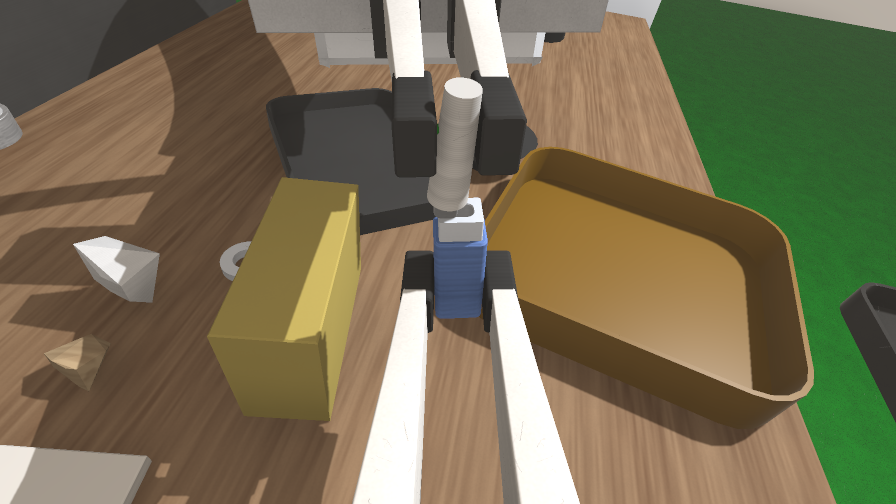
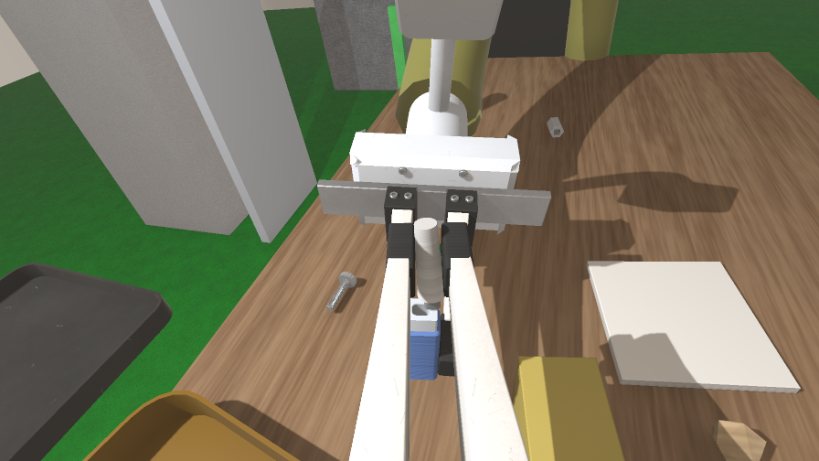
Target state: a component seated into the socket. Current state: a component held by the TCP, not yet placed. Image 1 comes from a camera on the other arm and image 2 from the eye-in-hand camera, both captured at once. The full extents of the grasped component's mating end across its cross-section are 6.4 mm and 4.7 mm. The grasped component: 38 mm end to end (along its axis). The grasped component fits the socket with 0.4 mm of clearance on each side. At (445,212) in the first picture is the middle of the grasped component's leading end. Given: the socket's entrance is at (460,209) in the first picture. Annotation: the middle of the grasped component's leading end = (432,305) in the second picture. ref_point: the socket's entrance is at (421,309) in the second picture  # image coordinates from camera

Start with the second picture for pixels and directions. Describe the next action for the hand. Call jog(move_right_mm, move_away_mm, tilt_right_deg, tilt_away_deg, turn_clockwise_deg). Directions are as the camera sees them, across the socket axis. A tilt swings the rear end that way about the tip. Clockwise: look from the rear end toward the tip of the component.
jog(-4.2, -1.7, 6, -7, 2)
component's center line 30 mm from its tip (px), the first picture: (458,120)
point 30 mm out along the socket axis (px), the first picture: (463,109)
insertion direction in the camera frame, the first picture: [-0.01, 0.71, 0.71]
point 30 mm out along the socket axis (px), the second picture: (422,253)
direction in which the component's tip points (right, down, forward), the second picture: [0.09, 0.83, 0.54]
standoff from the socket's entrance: 1 mm
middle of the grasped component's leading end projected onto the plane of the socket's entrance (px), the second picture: (432,306)
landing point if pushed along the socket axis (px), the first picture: (445,214)
